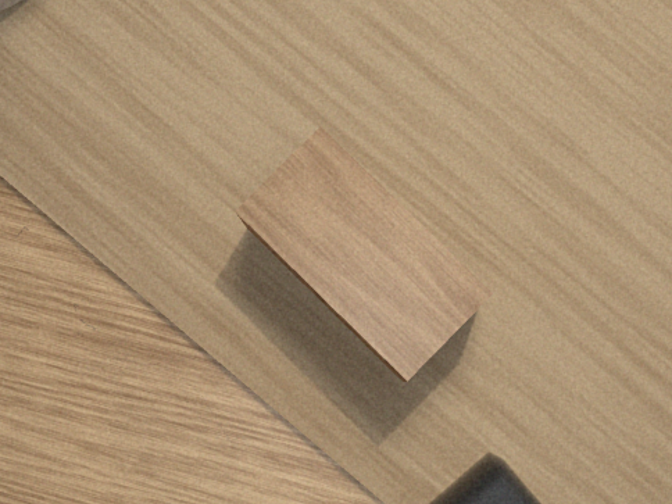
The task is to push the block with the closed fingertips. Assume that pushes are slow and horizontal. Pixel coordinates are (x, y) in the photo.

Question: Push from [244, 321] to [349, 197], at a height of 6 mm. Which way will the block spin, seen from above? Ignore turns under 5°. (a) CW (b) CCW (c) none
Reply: a
